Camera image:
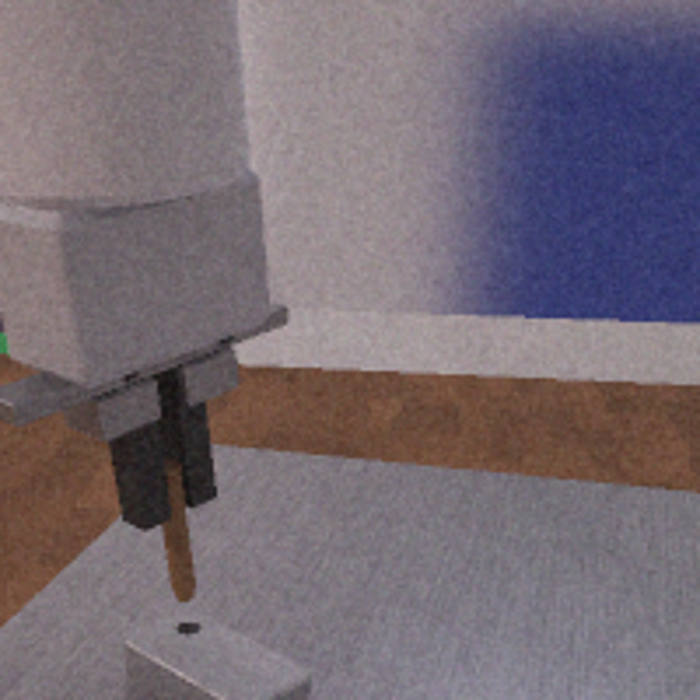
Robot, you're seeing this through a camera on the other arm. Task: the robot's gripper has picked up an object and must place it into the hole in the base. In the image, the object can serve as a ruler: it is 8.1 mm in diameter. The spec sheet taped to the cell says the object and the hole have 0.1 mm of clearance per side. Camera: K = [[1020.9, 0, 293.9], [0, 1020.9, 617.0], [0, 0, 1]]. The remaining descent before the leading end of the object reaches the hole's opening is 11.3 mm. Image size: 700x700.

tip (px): (185,597)
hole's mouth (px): (189,628)
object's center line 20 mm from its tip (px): (177,543)
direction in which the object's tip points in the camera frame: [0.07, 0.84, 0.54]
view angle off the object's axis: 58.9°
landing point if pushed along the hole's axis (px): (187,627)
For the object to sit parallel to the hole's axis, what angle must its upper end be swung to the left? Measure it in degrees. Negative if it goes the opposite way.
-4.4
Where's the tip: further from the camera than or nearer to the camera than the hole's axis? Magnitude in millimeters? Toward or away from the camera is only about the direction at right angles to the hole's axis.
Can't tell exactly from this view: somewhere between 8.0 mm nearer and 2.0 mm further. I'd look again from closer, or from another side.
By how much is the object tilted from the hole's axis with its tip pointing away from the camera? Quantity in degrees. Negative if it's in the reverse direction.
+3.4
